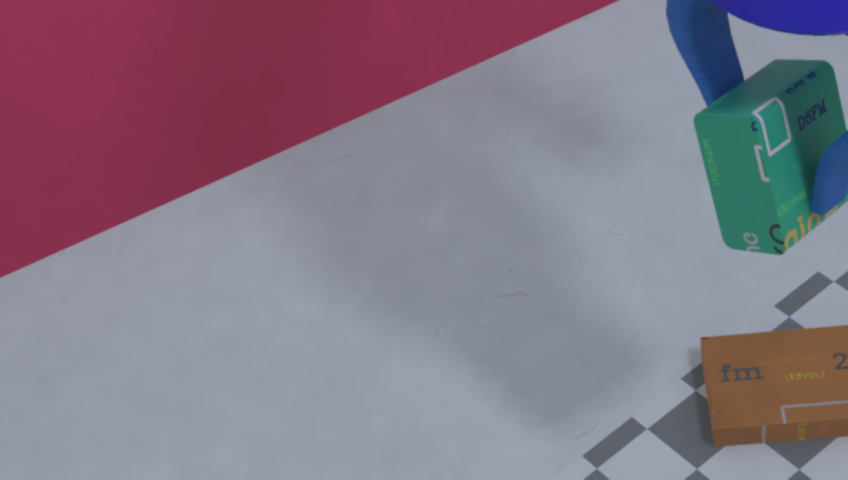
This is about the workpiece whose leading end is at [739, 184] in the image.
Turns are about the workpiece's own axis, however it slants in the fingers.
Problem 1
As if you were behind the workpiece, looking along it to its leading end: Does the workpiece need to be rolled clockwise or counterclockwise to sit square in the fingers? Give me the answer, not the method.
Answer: Counterclockwise
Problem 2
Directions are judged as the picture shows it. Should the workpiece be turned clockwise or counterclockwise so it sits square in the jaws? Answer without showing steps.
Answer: Clockwise
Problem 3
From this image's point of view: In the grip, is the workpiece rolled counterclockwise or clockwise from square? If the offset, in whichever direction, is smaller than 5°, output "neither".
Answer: Counterclockwise
